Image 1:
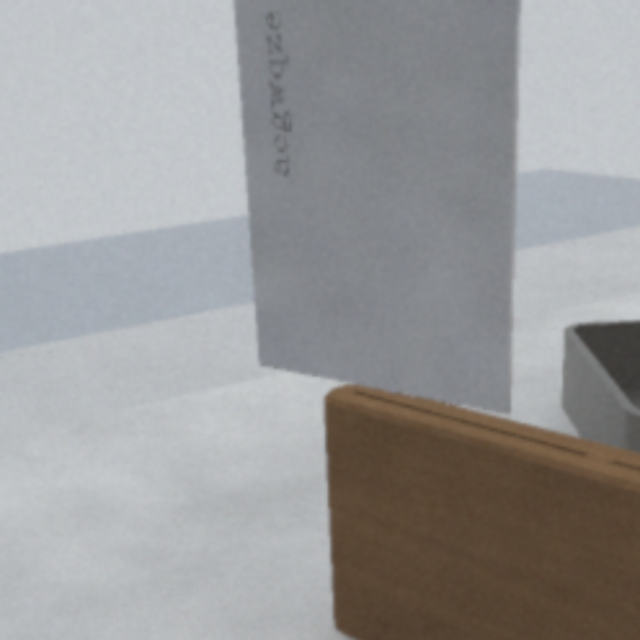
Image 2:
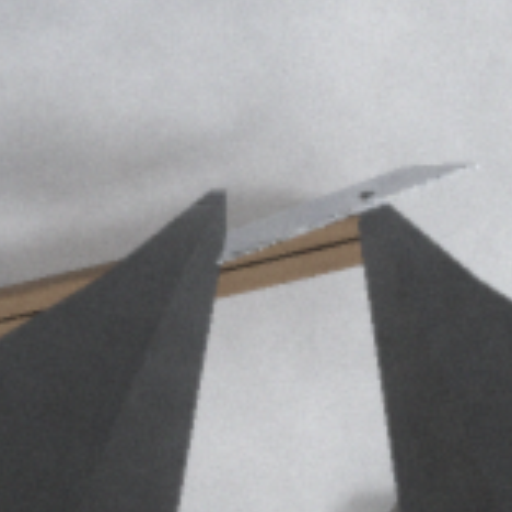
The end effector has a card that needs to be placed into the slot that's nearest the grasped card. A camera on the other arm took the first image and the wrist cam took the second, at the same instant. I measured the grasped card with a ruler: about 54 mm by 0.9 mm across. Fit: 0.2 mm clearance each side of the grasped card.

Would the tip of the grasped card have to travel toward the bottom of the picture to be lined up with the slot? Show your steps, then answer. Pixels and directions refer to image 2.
Tip at (299,206), slot at (274,258)
Gap along the axis ≈ 6.7 mm
Pushed straight in, it lands at (299,205)
Its miss has a component of 52.7 px toward the top of the picture
Scale that way ≈ 4.01 px/mm
Offset = 52.7 / 4.01 = 13.1 mm
Final answer: Yes

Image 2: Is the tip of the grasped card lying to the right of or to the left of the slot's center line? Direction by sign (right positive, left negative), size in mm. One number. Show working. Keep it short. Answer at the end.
Tip at (299,206), slot at (274,258)
Gap along the axis ≈ 6.7 mm
Pushed straight in, it lands at (299,205)
Its miss has a component of 24.9 px right
Scale that way ≈ 3.99 px/mm
Offset = 24.9 / 3.99 = 6.2 mm
Final answer: 6.2

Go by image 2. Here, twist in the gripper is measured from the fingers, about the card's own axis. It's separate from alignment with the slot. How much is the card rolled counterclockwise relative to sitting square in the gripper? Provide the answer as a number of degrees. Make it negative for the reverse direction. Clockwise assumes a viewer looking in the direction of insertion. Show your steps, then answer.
Across its tip, its midline runs from (201,243) to (398,170)
Square in the fingers, that would run from (194,205) to (404,208)
So it's rolled about 21° counterclockwise
Final answer: 21

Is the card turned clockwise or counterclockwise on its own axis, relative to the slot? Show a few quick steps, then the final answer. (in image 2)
Across its tip, its midline runs from (201,243) to (398,170)
Matched to the slot, that would run from (197,231) to (402,182)
So it's rolled about 7° counterclockwise
Final answer: Counterclockwise

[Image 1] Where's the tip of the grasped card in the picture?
(375,388)

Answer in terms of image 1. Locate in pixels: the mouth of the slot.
(460,420)

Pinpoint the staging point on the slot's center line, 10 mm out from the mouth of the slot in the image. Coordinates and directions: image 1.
(460,363)

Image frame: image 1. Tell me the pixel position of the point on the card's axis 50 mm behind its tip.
(367,67)

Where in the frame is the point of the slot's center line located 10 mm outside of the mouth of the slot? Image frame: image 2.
(273,262)

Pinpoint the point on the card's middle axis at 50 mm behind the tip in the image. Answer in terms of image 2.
(301,217)

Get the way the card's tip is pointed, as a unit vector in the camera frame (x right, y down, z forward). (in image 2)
[0.00, -0.03, 1.00]

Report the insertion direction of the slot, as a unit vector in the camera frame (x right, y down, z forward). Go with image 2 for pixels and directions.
[0.00, -0.03, 1.00]

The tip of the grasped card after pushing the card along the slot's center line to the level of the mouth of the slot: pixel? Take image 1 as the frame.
(376,425)

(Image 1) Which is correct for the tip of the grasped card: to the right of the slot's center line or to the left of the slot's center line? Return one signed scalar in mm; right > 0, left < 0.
-14.4

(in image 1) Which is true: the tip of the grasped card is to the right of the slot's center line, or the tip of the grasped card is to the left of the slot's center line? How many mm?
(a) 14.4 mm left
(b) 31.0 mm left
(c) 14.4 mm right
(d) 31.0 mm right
a

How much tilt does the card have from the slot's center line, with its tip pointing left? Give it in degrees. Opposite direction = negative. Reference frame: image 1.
0
